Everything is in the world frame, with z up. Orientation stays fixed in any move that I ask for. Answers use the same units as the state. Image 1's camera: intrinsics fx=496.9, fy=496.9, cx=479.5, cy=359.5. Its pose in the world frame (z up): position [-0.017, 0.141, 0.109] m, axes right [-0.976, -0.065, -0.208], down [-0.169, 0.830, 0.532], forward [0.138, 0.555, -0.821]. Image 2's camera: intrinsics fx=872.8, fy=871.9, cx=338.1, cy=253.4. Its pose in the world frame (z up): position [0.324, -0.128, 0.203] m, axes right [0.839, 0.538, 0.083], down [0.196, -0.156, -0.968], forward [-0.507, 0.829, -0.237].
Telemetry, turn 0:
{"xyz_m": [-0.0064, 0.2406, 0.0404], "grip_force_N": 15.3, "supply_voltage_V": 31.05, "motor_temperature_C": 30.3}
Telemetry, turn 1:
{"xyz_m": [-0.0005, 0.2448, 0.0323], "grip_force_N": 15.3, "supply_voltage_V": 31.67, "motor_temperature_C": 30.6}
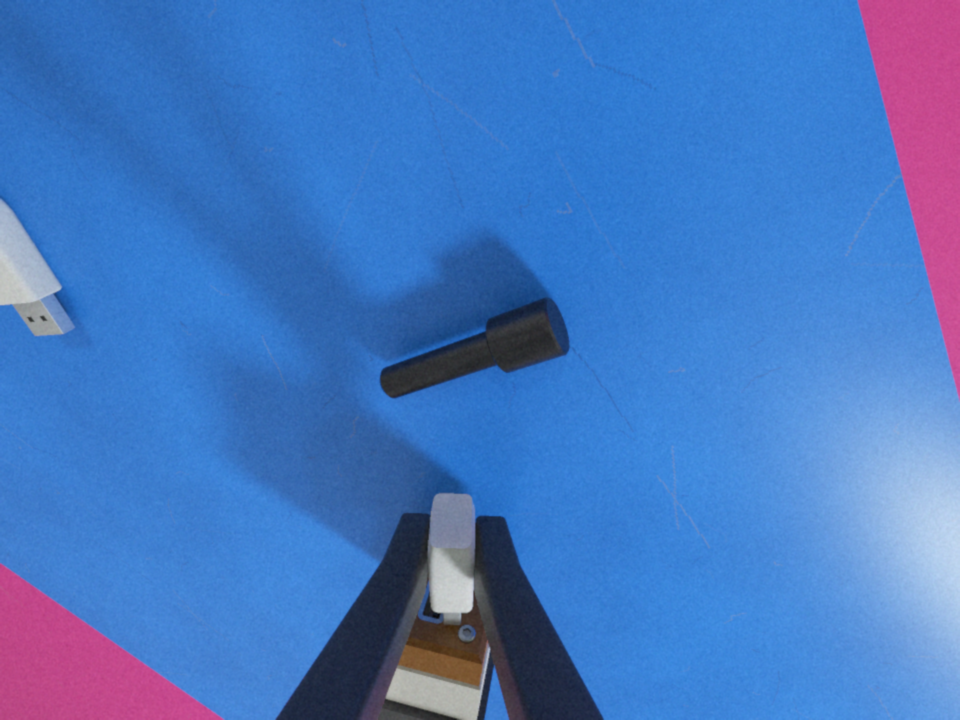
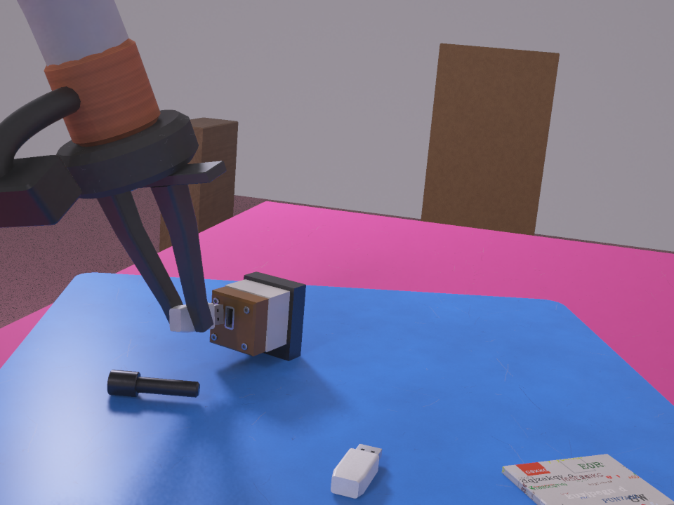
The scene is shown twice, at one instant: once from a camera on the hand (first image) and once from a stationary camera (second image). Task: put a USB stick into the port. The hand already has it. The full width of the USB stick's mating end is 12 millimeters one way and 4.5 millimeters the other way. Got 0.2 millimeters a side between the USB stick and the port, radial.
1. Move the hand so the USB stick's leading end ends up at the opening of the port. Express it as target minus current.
[0.0051, 0.0022, -0.0017]

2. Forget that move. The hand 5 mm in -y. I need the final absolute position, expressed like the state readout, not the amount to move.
[-0.0005, 0.2398, 0.0323]

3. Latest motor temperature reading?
30.6 C
